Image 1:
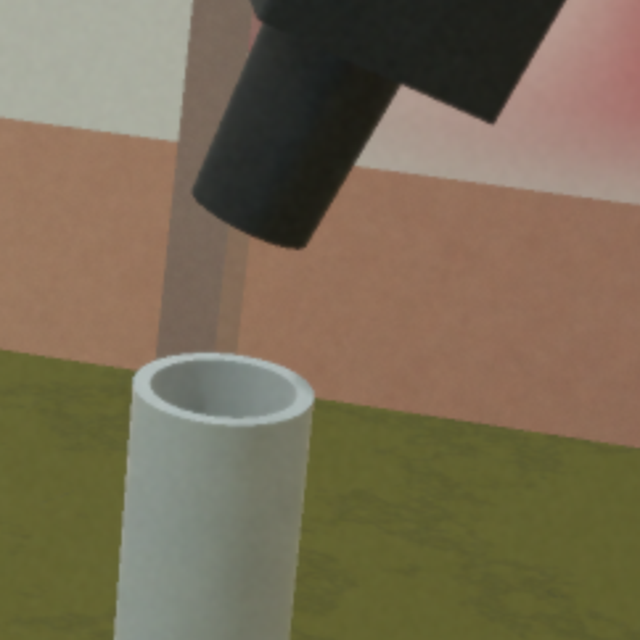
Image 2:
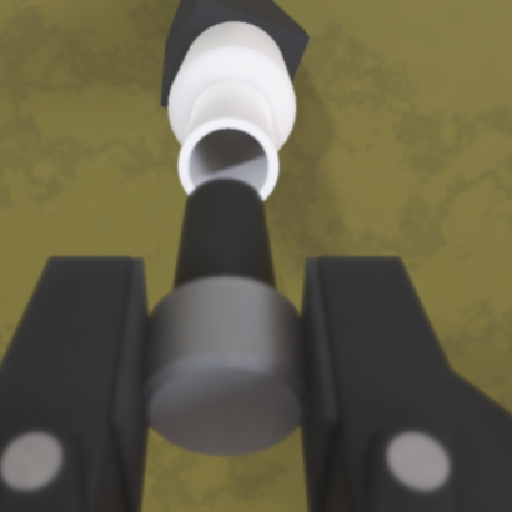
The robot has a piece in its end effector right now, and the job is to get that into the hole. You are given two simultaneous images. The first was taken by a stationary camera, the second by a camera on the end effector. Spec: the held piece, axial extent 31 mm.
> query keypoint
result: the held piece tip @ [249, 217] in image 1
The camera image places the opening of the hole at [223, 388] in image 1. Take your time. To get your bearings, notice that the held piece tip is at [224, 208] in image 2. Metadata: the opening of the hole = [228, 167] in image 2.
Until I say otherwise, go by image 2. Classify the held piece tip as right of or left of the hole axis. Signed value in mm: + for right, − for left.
0

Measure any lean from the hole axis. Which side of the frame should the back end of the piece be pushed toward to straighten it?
Left

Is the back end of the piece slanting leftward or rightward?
It slants rightward.

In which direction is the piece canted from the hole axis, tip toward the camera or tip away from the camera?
Toward

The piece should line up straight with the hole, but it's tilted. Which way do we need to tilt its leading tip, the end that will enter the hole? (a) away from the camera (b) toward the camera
a

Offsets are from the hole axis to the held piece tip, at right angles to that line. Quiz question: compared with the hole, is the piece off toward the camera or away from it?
Away from it

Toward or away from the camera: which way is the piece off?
Away from the camera

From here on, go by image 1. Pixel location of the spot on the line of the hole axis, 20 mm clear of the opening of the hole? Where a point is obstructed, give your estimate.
[242, 167]

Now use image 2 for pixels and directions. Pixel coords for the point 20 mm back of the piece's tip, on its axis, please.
[224, 327]

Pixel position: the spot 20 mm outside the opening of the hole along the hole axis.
[225, 214]

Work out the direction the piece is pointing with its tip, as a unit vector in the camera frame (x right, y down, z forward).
[0.00, -0.59, 0.81]

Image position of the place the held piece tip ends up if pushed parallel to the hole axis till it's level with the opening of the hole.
[227, 172]

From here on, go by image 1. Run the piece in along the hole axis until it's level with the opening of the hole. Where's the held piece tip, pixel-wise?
[233, 389]
